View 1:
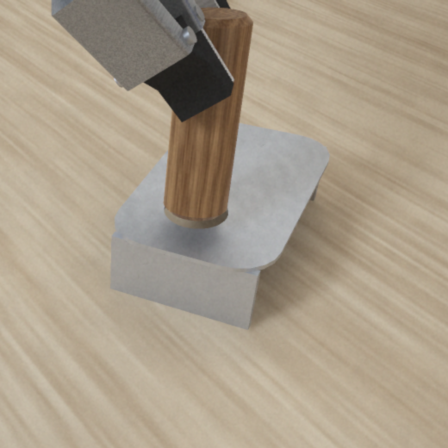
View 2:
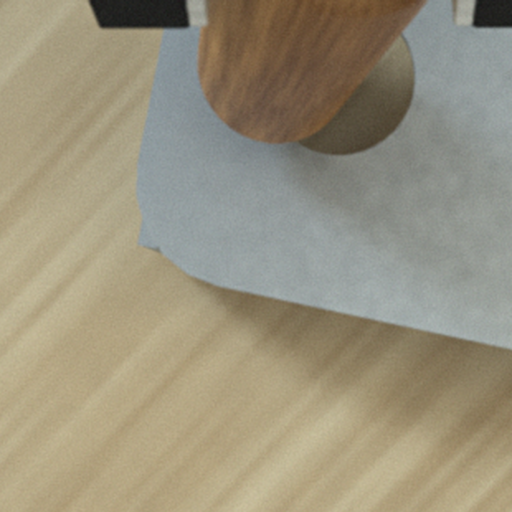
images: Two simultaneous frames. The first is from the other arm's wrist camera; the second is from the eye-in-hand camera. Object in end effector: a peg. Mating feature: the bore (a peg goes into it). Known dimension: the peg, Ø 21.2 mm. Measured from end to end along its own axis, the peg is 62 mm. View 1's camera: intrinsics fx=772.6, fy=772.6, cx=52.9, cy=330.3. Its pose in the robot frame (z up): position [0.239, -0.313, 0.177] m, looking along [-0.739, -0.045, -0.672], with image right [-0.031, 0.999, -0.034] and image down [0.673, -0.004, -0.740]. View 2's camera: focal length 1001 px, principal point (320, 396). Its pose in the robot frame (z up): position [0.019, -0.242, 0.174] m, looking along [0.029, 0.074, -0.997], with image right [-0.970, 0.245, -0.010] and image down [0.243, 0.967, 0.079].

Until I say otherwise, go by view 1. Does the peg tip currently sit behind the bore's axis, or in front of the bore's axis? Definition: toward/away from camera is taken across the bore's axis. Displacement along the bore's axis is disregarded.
In front
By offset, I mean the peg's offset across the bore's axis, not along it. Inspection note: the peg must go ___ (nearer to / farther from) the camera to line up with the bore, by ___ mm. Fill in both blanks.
Farther from, 9.3 mm
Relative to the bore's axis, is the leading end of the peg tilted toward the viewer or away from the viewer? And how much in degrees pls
Toward, 9 deg
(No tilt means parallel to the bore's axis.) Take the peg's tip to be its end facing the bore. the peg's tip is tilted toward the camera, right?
yes
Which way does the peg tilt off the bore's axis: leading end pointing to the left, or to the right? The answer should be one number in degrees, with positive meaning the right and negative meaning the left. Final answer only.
-1
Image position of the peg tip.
(194, 210)
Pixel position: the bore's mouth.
(196, 210)
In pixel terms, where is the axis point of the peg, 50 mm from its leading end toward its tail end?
(212, 56)
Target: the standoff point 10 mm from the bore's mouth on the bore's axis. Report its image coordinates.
(198, 185)
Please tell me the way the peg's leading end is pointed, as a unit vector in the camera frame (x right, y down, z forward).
[-0.01, 0.84, 0.55]
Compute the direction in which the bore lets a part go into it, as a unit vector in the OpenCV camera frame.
[0.03, 0.74, 0.67]
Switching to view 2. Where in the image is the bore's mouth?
(339, 77)
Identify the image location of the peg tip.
(272, 69)
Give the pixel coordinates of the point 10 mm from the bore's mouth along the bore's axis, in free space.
(339, 60)
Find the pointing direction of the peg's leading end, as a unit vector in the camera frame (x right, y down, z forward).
[-0.15, -0.07, 0.99]
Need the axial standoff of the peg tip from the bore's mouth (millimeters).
6.3 mm
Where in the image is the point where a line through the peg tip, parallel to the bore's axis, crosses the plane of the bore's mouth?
(275, 79)
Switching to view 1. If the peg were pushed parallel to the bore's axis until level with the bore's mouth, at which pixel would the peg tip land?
(192, 225)
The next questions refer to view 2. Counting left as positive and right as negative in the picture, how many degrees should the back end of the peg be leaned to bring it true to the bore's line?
9°
